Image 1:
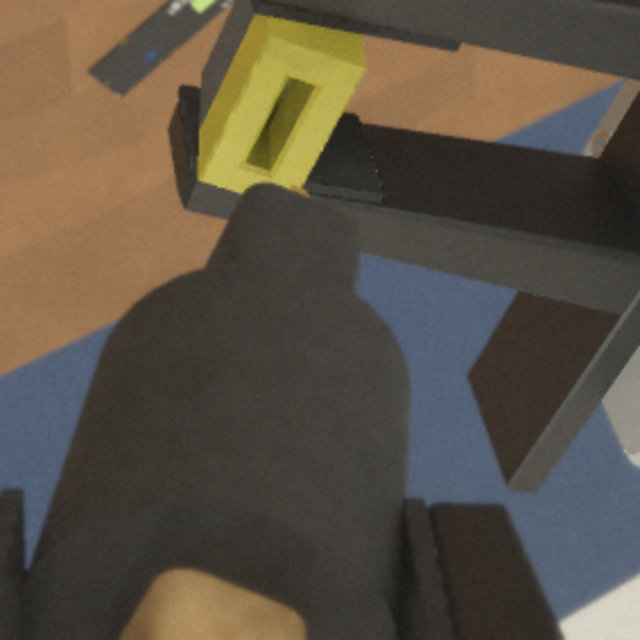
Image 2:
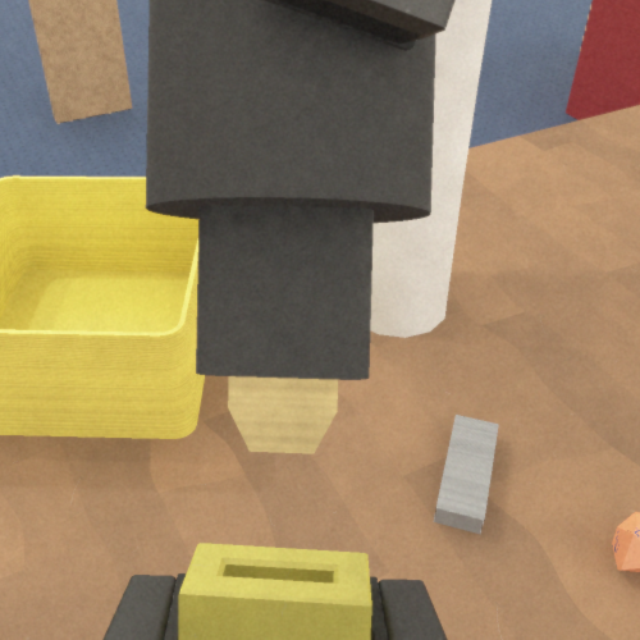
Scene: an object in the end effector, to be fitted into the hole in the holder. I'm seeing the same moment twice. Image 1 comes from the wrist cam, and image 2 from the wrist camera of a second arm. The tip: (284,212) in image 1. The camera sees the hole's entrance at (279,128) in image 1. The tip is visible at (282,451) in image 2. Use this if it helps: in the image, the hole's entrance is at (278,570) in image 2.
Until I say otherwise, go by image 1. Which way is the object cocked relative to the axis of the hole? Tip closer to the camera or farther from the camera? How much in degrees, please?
3 degrees farther

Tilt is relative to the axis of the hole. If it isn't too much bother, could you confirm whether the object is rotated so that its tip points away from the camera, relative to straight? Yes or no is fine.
Yes

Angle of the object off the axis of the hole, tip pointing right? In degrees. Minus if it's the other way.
8

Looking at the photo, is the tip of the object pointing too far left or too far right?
It's pointing too far right.
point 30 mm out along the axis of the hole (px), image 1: (288,304)
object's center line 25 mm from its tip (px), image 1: (253,372)
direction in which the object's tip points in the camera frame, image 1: [0.16, -0.51, 0.84]
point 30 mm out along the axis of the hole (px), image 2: (285,335)
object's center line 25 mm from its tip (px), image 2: (286,244)
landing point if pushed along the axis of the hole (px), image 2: (278,570)
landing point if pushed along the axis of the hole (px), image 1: (279,127)
